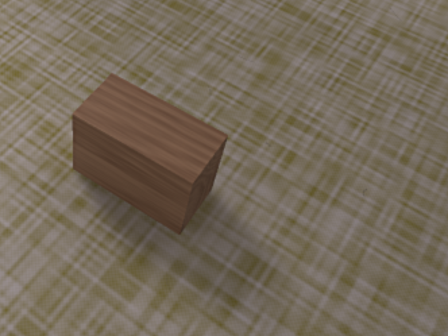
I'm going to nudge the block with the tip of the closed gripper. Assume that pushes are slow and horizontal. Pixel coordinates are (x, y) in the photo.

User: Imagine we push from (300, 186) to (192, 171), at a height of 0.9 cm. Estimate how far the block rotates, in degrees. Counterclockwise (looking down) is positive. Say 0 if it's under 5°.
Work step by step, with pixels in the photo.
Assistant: In the photo, it goes mostly left.
The center of mass is at (145, 153). Projected to the push's height, it's at (143, 164).
The push's line passes through the center of mass.
Pushing left, through the center of mass, slides it with almost no turn.
Answer: 0
